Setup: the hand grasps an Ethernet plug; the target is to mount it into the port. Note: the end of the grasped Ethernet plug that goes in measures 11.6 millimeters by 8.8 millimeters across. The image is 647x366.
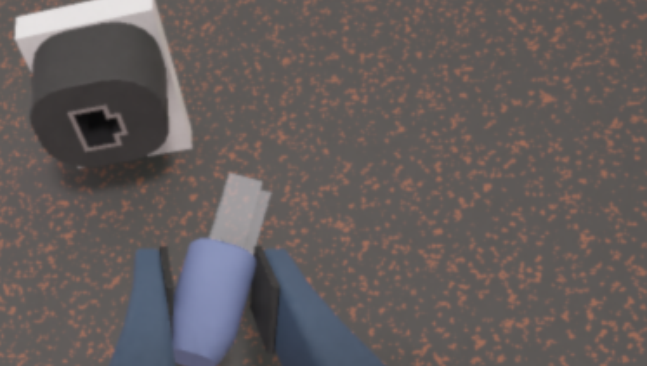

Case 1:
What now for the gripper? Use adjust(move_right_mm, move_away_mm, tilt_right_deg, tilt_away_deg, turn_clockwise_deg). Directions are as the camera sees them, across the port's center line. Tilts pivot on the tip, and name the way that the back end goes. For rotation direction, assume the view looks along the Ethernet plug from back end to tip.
adjust(-30.5, 9.0, 19, -8, -15)
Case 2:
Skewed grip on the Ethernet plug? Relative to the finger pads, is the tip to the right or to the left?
right
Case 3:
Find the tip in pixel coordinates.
[242, 190]
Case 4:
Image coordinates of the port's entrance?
[95, 129]
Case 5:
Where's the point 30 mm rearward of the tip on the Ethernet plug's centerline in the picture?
[201, 326]
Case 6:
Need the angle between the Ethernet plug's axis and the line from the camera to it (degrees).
62°
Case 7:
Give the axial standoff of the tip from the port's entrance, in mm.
25.8 mm
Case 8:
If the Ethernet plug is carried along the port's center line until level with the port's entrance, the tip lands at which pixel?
[233, 92]
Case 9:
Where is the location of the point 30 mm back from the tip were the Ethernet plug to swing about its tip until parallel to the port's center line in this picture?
[255, 323]
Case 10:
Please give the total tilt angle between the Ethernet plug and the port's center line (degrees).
20°
